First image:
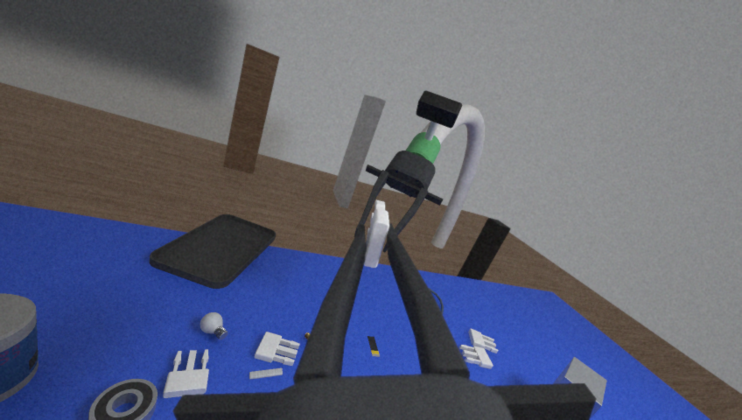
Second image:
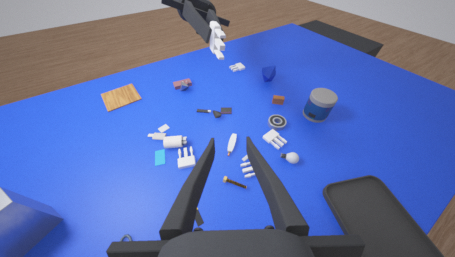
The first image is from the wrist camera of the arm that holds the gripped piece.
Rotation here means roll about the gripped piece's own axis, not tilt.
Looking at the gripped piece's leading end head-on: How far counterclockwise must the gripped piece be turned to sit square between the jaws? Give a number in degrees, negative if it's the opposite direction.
-16

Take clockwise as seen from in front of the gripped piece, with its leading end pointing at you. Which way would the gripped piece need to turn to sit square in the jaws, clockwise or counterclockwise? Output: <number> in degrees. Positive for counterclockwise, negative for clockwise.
-16
